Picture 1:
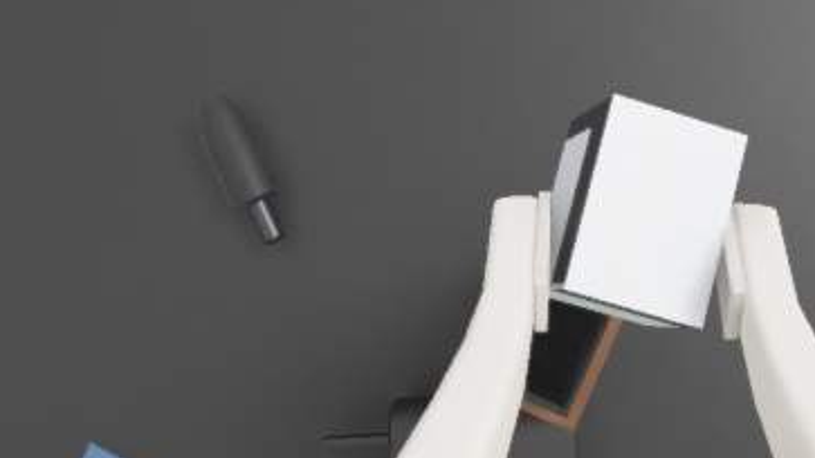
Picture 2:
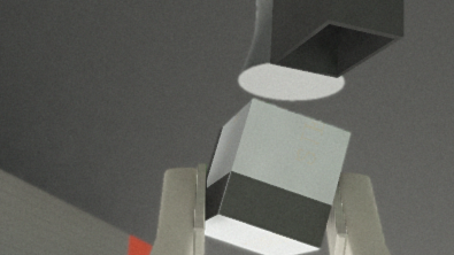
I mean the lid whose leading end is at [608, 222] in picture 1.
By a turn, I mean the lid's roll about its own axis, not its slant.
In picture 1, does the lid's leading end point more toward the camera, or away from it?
away
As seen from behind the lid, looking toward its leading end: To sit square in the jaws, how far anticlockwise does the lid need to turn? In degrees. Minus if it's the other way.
13
